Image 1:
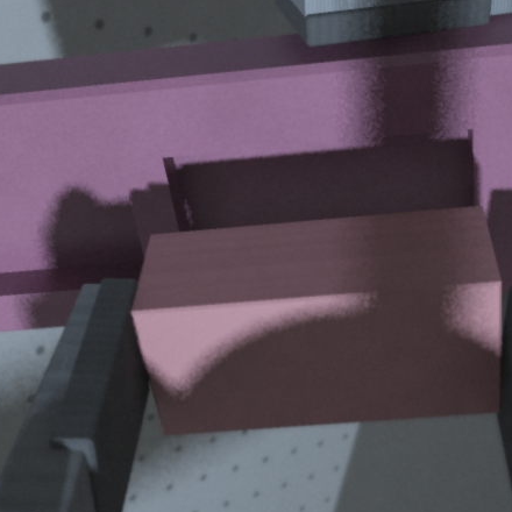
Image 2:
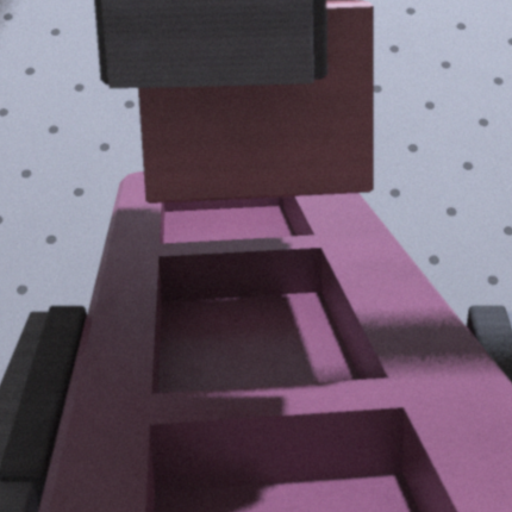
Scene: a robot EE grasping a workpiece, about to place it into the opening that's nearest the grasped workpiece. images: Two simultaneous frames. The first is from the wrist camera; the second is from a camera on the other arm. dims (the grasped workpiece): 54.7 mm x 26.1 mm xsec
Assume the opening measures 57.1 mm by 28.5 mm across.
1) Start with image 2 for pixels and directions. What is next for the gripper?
It's lined up and straight, so push it straight in.

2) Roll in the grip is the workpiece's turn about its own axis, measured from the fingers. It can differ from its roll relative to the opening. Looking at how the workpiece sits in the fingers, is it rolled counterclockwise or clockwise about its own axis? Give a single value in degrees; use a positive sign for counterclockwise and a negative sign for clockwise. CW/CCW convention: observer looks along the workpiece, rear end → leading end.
+7.0

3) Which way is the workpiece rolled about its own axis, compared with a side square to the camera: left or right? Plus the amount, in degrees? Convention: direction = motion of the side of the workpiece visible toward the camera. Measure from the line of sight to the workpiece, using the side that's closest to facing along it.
3.5° right
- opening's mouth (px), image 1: (323, 209)
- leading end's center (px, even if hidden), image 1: (322, 282)
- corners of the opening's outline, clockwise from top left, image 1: (162, 157), (472, 129), (475, 257), (190, 280)
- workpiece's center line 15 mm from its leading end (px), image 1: (322, 338)
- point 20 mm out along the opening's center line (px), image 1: (322, 270)
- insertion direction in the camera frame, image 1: [0.03, -0.56, 0.83]
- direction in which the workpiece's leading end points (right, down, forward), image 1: [0.02, -0.56, 0.83]
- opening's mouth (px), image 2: (252, 306)
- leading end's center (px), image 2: (244, 153)
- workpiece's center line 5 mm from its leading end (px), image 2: (243, 118)
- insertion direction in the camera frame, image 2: [0.03, 0.95, 0.30]
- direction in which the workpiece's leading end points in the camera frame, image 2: [0.03, 0.95, 0.30]
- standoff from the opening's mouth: 22.8 mm
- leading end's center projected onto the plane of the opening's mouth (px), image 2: (250, 306)
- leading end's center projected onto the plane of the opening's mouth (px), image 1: (323, 211)

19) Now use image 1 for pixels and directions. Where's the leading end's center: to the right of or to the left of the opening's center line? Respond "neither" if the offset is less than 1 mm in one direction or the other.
neither
